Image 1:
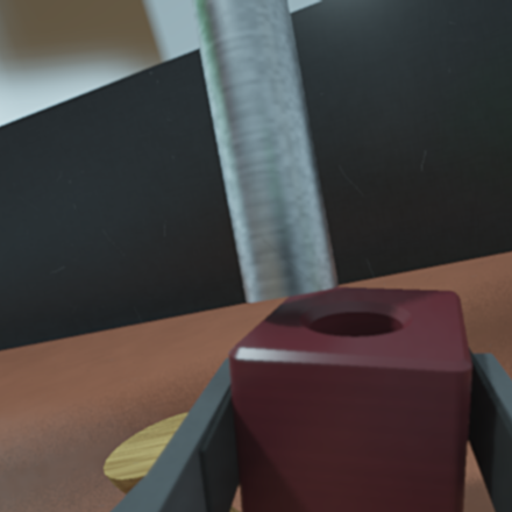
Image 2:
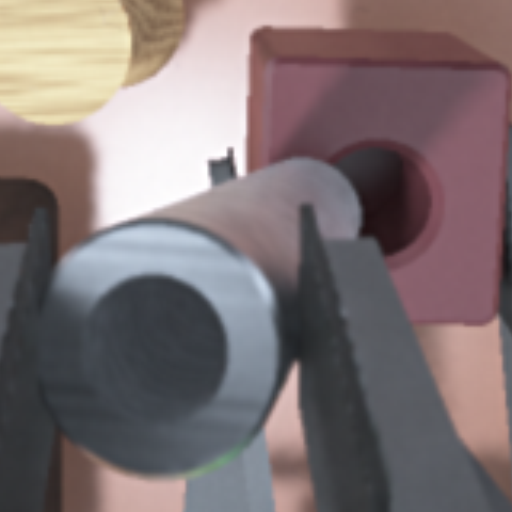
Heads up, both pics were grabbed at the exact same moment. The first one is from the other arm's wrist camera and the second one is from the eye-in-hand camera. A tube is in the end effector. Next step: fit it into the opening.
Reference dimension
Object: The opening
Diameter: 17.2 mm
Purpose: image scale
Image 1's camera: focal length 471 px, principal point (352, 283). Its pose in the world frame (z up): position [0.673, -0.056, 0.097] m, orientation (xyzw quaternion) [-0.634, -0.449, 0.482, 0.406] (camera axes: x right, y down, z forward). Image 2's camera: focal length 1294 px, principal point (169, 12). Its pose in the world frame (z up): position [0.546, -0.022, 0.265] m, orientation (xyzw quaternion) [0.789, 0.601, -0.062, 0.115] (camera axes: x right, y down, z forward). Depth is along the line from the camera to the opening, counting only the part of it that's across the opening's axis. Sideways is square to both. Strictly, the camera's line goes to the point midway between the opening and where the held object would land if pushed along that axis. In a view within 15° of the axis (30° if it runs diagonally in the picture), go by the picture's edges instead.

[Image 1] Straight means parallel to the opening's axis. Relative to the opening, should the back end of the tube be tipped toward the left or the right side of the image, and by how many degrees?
Toward the right side, 8 degrees

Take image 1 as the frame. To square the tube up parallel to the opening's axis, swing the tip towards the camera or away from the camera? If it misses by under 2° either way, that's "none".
Away

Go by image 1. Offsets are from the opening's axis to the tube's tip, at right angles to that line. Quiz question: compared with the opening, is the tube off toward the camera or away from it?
Away from it

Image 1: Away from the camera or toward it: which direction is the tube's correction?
Toward the camera.

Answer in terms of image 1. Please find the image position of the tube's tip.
(293, 294)

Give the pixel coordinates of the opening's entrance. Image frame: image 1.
(356, 317)

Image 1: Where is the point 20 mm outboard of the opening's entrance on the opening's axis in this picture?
(354, 206)

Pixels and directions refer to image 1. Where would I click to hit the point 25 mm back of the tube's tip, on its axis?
(268, 158)

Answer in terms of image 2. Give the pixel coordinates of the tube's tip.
(302, 215)

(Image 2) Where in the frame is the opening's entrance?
(376, 206)

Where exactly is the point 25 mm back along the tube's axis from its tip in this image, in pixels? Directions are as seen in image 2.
(285, 231)

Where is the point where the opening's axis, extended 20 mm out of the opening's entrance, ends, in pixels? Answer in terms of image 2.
(400, 244)

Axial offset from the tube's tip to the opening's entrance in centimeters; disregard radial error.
0.42 cm

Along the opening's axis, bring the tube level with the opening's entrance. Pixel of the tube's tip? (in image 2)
(299, 208)

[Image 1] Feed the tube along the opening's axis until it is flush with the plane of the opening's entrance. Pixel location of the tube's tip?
(294, 315)
